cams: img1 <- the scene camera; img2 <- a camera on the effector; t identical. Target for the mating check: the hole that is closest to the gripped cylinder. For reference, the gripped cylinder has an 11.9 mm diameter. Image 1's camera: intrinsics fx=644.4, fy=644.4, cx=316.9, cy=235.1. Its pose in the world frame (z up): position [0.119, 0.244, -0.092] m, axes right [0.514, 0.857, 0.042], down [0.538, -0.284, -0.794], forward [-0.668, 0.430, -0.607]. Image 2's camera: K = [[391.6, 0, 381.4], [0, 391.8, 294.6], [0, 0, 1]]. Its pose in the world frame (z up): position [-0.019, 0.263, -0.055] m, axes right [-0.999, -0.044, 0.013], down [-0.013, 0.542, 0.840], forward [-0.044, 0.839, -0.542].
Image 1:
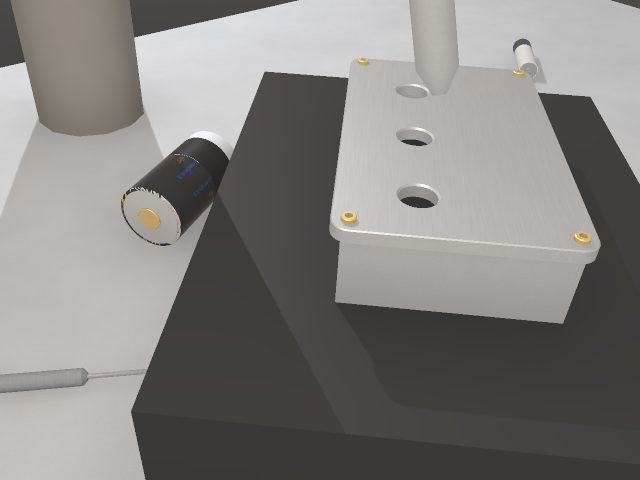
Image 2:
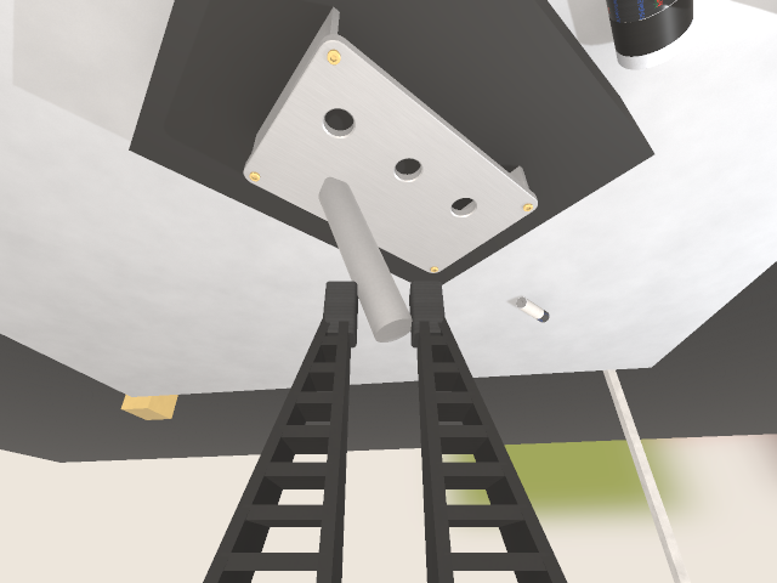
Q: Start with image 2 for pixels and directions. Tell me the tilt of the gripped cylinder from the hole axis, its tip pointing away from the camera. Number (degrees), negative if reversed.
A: 4

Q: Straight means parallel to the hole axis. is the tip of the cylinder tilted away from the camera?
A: yes

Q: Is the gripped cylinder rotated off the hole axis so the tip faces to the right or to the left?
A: Left

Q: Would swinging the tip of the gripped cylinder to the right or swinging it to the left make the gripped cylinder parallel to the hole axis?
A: Right
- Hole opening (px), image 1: (418, 195)
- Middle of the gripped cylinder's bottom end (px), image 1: (439, 93)
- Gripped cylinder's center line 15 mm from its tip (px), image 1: (434, 38)
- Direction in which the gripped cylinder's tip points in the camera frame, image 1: [0.15, 0.92, 0.36]
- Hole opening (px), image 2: (338, 123)
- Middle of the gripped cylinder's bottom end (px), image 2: (329, 181)
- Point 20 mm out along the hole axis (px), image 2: (336, 154)
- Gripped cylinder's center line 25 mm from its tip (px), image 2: (350, 228)
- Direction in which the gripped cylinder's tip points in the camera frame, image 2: [-0.35, -0.78, 0.52]
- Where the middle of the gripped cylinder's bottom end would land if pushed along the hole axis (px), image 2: (334, 123)
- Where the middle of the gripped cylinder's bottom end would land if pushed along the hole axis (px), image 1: (421, 198)
